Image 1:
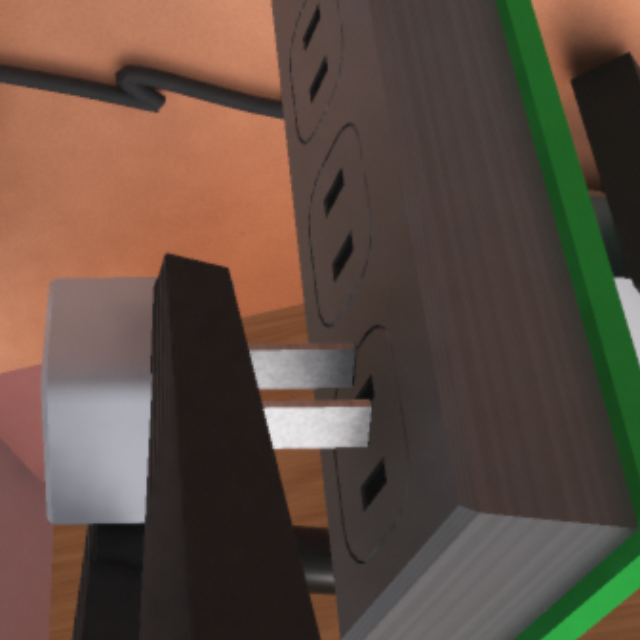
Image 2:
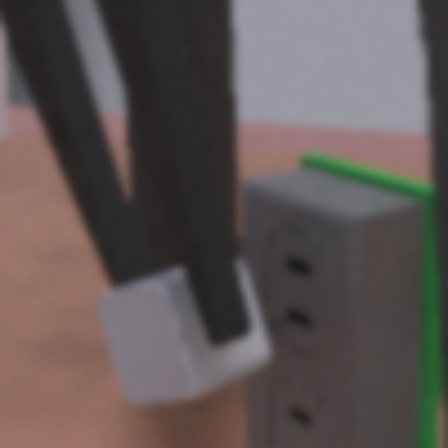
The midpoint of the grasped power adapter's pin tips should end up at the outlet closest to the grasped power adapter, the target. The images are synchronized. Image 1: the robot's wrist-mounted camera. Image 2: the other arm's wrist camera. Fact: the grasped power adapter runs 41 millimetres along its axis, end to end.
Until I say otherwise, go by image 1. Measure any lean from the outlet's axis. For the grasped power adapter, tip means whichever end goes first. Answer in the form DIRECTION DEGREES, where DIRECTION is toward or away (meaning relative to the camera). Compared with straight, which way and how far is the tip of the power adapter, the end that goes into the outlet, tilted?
toward 11
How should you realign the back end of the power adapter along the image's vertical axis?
Tilt it up
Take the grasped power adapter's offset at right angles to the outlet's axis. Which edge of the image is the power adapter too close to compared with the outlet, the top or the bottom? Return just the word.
top
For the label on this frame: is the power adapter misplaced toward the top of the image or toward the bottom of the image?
Top
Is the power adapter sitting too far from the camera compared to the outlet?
No
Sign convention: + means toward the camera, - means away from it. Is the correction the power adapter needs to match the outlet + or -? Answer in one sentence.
The correction is -.
